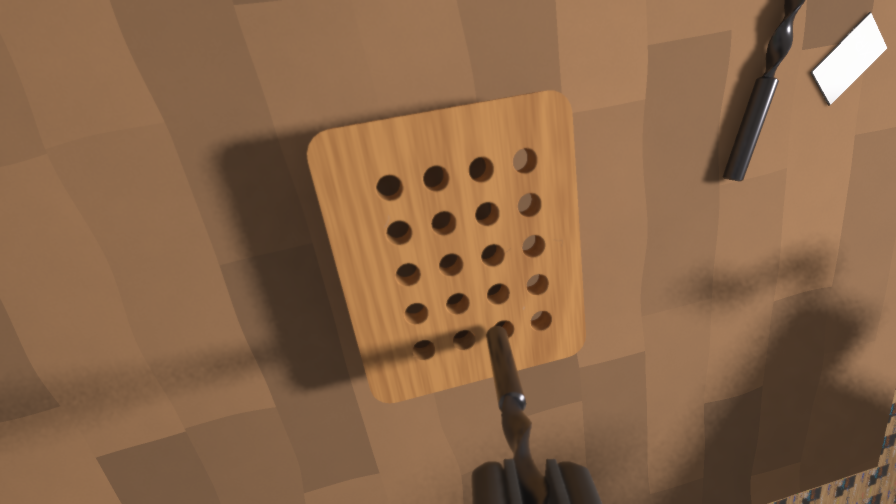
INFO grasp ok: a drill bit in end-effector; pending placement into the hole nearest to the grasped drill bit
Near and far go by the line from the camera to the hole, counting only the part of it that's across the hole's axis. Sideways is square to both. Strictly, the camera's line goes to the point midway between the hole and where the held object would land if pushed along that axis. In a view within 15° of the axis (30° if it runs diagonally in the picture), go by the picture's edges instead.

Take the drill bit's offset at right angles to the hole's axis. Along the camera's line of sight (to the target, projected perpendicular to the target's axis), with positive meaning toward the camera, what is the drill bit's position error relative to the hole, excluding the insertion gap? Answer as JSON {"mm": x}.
{"mm": 2.2}
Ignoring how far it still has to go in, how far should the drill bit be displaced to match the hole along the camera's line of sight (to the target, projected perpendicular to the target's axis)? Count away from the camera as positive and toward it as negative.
+2.2 mm
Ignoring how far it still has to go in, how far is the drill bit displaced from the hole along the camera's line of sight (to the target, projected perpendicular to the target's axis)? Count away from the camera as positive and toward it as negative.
-2.2 mm
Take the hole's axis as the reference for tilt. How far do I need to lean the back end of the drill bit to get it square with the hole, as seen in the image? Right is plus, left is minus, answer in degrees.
9°
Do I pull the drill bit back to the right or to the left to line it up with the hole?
right
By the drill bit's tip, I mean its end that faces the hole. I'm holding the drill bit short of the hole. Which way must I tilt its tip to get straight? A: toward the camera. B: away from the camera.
A
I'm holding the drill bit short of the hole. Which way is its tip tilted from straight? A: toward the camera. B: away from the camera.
B
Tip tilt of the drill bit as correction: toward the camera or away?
As correction, the tip should be tilted 7° toward the camera.
